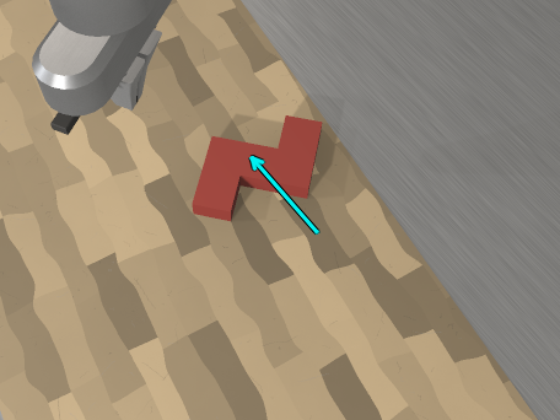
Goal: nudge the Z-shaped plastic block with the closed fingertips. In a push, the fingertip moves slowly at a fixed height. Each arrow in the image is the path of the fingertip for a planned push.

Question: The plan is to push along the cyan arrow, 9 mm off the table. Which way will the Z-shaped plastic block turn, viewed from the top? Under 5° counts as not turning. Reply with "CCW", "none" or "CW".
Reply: CCW
